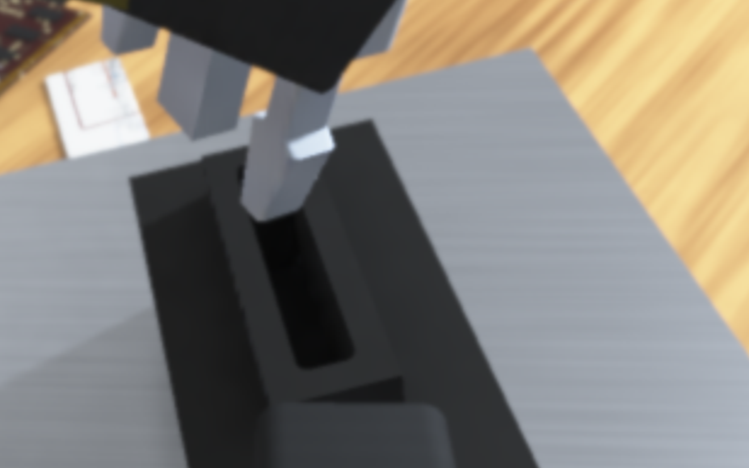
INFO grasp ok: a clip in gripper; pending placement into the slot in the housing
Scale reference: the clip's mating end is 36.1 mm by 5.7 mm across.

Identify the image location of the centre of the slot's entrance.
(290,253)
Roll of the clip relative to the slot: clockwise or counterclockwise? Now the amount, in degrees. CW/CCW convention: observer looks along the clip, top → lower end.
Counterclockwise, 23°
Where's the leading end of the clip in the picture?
(195,118)
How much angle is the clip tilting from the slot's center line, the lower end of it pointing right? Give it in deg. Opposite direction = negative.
-20
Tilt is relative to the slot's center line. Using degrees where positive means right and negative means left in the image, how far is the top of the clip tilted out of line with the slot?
20°
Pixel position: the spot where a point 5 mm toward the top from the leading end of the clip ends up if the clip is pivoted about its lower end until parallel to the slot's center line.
(187,81)
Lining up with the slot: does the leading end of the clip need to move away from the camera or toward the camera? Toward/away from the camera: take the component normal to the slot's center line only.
Away
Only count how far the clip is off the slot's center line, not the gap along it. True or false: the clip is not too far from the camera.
True
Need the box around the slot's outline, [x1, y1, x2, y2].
[233, 154, 358, 372]
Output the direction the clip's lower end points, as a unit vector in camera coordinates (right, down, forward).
[-0.21, 0.71, 0.67]
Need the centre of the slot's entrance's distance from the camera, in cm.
14.3 cm
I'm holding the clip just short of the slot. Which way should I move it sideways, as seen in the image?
Right.
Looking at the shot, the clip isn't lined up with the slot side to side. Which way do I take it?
Right
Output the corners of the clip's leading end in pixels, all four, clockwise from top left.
(98,38), (141,29), (303,207), (258,222)
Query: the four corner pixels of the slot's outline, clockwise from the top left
(233,166), (283,154), (358,357), (298,372)
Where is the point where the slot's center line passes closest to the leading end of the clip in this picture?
(265,98)
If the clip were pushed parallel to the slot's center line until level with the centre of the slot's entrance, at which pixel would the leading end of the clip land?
(228,272)
